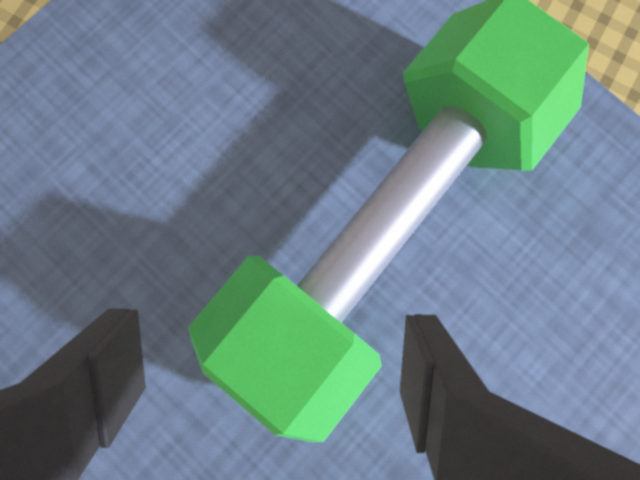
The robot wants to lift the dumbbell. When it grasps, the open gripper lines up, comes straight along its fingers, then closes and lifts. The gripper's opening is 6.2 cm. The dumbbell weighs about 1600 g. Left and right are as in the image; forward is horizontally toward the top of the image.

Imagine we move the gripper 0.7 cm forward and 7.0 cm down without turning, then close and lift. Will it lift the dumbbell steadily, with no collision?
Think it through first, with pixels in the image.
Open fingertips: (211, 315) and (368, 318)
Their height above the table: 3.8 cm
Way in: a finger hits the dumbbell at (199, 353).
Answer: No

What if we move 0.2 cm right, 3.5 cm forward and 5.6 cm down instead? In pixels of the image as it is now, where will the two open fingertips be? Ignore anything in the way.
(209, 238) and (376, 242)

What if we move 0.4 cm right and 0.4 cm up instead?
(154, 350) and (422, 355)
